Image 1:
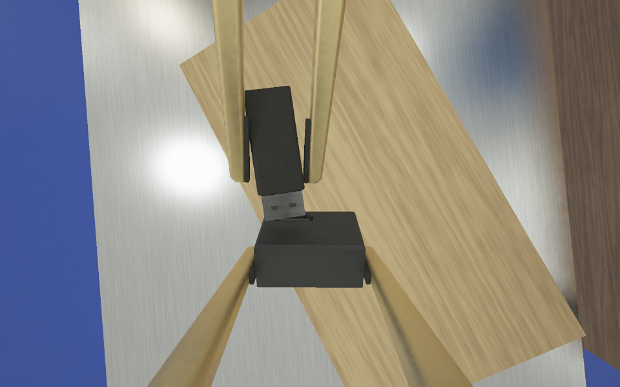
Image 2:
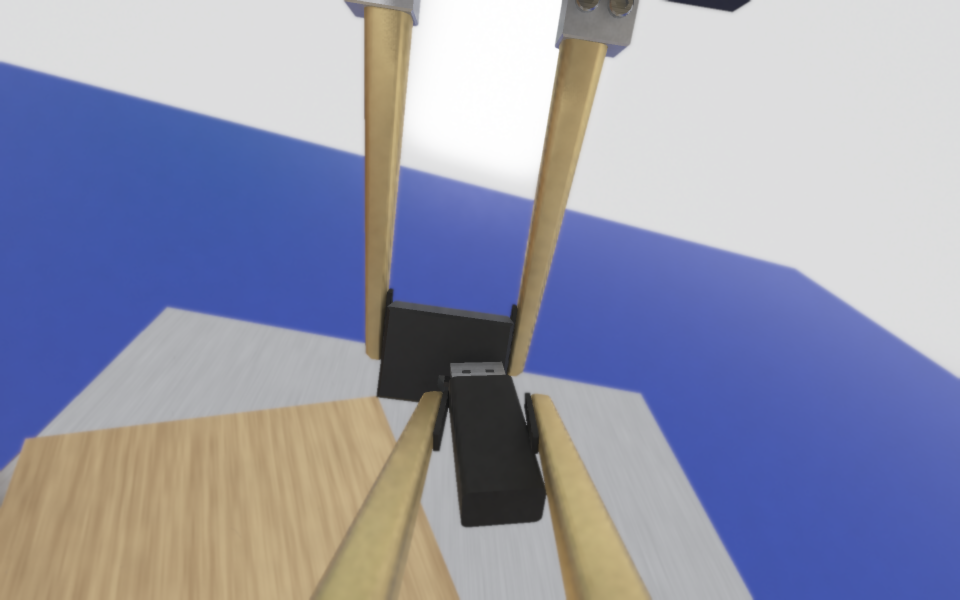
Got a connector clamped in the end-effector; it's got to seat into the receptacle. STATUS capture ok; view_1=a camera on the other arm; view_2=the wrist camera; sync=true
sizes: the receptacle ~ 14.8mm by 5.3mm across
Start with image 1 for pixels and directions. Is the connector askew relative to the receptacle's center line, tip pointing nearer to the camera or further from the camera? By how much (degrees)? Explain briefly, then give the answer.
If it were straight, the connector would be seen about 63° from end-on
It's seen about 84° from end-on
Its tail end leans 84 - 63 = 21° further from the camera, so its tip points nearer to the camera
=> 21° nearer
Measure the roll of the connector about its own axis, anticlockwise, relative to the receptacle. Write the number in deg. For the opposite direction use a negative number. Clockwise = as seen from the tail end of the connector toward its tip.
7
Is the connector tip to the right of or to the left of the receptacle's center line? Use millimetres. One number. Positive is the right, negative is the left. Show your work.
Tip at x=285, y=218, receptacle at x=293, y=217
Gap along the axis ≈ 3.2 mm
Pushed straight in, it lands at x=285, y=226
Its miss has a component of 8.2 px to the left
Scale that way ≈ 2.75 px/mm
Offset = 8.2 / 2.75 = 3.0 mm
=> -3.0
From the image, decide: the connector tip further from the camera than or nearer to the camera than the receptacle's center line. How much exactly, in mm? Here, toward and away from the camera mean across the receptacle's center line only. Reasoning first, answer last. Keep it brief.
Image 1: tip at x=285, y=218, receptacle at x=293, y=217
Image 2: tip at x=475, y=368, receptacle at x=463, y=387
Let g be the gap along the axis, d the offset away from image 1's camera, and s the offset to the right in image 1
s ≈ -3.0 mm
In image 1 it looks -0.1 mm out along the axis: 0.89 g + 0.46 d + 0.01 s = -0.1
In image 2 it looks -4.9 mm out along the axis: 0.29 g + 0.95 d - 0.06 s = -4.9
Solving: g = 3.2 mm, d = -6.3 mm
=> 6.3 mm nearer
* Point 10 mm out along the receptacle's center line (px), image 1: x=293, y=192
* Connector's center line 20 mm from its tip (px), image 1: x=277, y=161
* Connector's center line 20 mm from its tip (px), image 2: x=485, y=419
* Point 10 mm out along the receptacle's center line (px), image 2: x=463, y=398
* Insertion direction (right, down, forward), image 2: [-0.04, -0.11, 0.99]
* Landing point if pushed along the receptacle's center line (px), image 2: x=475, y=365
